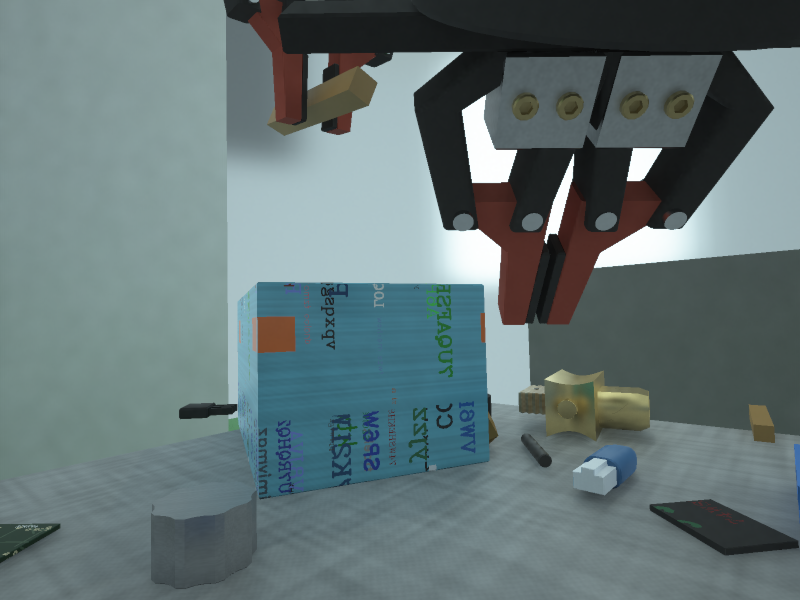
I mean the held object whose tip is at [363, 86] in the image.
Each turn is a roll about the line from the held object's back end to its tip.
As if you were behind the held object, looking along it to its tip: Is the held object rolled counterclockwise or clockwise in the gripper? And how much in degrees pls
Counterclockwise, 22 deg
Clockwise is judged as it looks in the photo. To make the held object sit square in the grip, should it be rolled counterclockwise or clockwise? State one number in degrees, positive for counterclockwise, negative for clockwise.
22
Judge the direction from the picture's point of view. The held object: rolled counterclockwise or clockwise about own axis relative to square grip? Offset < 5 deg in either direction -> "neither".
Clockwise
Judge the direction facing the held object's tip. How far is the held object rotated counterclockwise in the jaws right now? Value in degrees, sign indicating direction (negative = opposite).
-22
